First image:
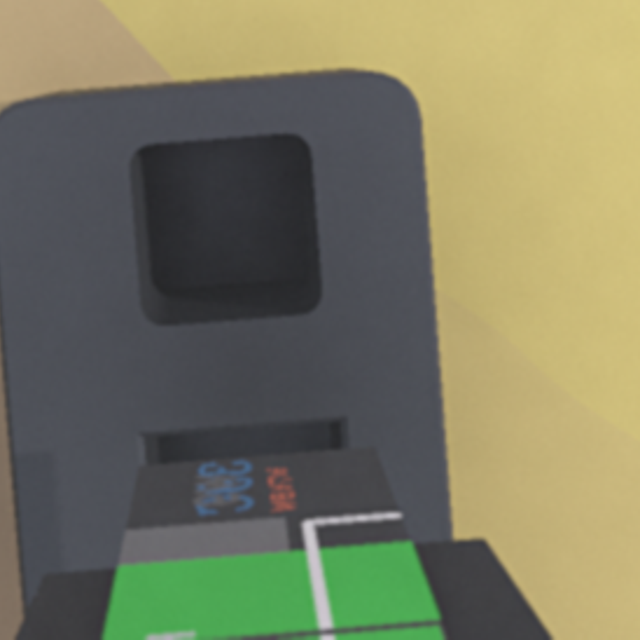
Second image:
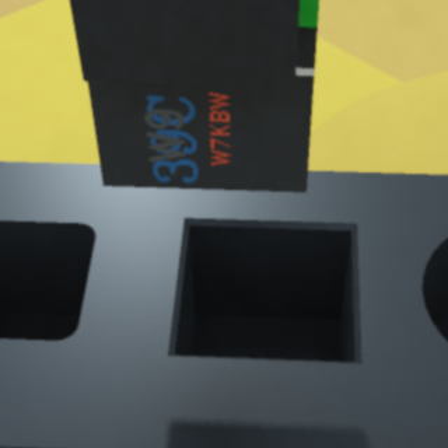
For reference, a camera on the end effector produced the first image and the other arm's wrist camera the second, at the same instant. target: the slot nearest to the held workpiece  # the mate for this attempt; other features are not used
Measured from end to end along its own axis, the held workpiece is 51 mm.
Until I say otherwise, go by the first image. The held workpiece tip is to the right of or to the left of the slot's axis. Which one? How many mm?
Right, 2 mm
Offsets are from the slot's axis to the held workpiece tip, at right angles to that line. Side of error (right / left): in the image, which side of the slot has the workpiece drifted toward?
Right
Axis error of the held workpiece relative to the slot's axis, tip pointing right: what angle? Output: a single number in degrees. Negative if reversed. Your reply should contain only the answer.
0
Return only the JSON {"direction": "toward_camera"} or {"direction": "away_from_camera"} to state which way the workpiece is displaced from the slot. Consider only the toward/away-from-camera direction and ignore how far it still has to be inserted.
{"direction": "toward_camera"}
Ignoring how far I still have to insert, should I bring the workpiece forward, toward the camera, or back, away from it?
I should bring it back.
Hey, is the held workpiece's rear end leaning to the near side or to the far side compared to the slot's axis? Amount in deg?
0 deg
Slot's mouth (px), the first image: (250, 529)
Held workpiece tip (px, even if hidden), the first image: (266, 569)
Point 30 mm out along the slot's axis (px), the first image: (255, 635)
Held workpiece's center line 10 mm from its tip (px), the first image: (269, 611)
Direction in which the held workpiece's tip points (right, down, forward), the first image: [-0.01, -0.02, 1.00]
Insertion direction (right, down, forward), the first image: [-0.01, -0.02, 1.00]
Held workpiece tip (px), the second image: (211, 127)
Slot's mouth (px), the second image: (267, 286)
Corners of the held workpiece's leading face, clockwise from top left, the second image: (134, 70), (301, 74), (299, 192), (112, 186)
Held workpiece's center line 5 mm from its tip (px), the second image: (210, 99)
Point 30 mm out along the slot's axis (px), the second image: (271, 148)
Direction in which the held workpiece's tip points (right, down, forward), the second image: [0.02, 0.63, 0.77]
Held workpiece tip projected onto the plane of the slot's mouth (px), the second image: (216, 276)
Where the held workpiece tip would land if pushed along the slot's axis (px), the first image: (258, 469)
